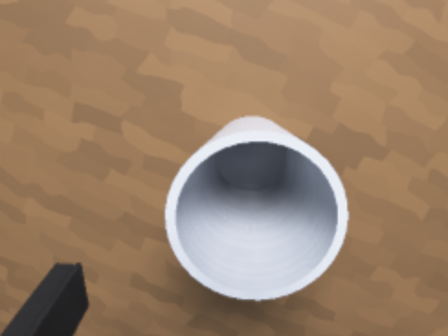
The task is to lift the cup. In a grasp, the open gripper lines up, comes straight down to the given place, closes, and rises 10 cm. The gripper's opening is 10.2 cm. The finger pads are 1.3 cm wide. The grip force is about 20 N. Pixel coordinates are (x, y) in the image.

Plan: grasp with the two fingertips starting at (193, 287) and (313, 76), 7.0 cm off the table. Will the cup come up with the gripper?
Yes
